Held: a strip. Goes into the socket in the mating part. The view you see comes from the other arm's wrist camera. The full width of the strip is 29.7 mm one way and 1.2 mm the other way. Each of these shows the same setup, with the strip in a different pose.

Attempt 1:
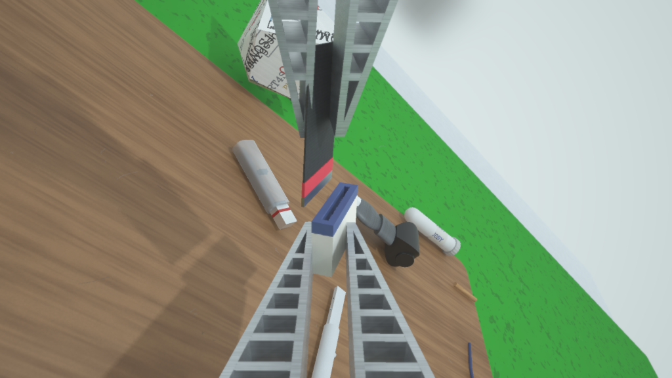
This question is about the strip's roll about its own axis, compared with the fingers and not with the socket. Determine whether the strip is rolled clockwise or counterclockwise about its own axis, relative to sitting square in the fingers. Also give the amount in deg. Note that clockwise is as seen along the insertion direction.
31 degrees clockwise
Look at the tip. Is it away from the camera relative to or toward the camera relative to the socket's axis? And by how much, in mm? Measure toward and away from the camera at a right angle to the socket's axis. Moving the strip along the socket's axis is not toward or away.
0.6 mm away
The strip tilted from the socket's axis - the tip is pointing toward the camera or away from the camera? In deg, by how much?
0 degrees
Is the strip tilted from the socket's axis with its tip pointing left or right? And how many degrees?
2 degrees left
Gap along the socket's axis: 4.2 mm

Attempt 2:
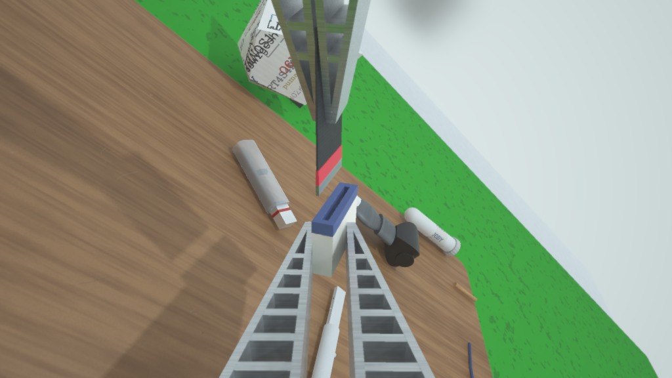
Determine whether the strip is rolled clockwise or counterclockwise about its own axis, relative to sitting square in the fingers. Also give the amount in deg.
0 degrees
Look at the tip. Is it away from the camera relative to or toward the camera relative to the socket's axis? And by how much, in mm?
0.4 mm toward
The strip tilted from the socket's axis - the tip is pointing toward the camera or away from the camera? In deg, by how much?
0 degrees
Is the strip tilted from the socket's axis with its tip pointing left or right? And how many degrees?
1 degree right
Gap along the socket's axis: 9.9 mm

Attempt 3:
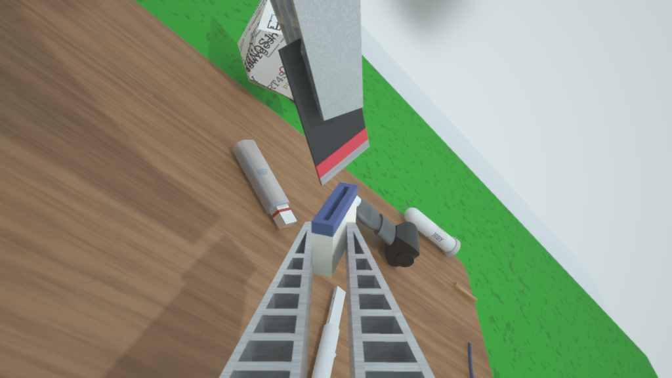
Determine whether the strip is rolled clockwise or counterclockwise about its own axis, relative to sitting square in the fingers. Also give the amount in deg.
22 degrees counterclockwise
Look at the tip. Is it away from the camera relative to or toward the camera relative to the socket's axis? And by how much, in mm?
11.0 mm away
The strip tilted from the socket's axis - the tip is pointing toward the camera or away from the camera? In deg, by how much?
16 degrees away
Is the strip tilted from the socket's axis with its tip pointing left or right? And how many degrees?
13 degrees right
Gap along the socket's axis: 11.9 mm

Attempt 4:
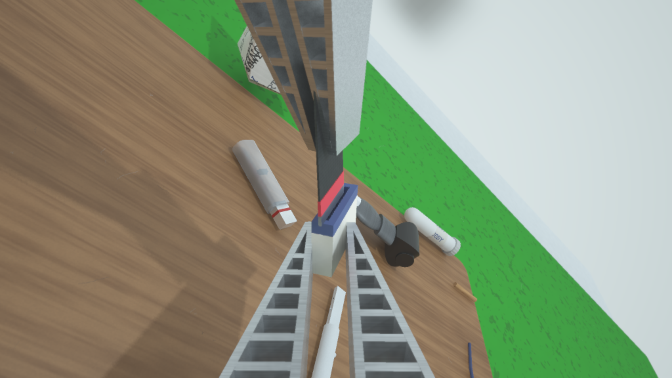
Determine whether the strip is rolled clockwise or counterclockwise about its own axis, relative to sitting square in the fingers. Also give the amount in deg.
18 degrees counterclockwise
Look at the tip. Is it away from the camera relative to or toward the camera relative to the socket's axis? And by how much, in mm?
5.9 mm toward
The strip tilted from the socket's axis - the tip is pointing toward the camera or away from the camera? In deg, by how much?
1 degree toward
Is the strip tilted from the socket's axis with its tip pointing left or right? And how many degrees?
3 degrees right
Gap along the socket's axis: 0.2 mm

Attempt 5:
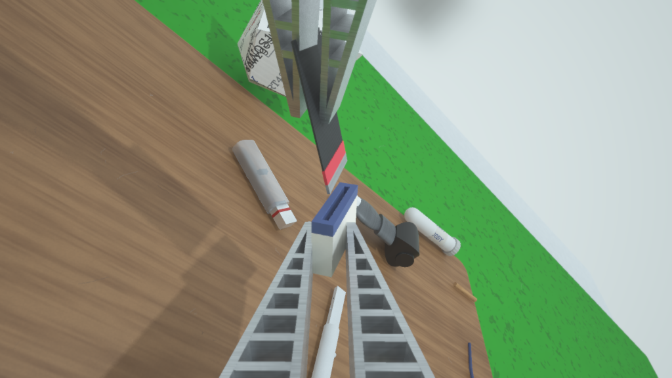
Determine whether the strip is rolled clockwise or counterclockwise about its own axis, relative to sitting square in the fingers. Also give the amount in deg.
1 degree counterclockwise
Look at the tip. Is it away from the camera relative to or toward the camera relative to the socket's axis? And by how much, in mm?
7.5 mm away
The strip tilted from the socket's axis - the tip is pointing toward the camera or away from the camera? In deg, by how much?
2 degrees away
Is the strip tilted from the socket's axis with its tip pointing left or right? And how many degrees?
13 degrees right
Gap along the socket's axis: 8.1 mm

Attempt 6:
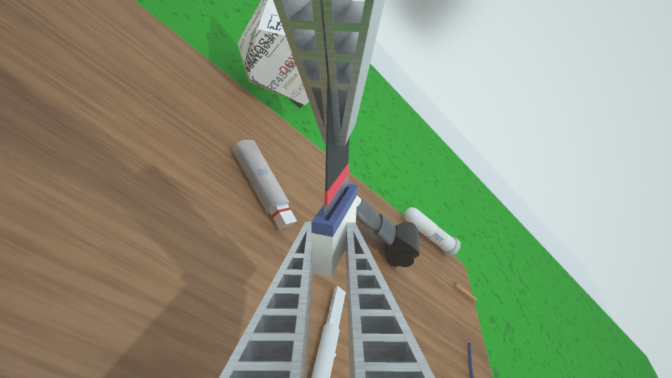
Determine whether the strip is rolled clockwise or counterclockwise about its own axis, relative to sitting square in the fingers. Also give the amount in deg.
0 degrees
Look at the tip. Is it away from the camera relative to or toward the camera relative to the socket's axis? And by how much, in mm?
0.0 mm
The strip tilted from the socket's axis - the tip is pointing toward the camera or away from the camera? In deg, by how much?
0 degrees
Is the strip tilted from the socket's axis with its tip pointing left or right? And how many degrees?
0 degrees
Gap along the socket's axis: 1.7 mm
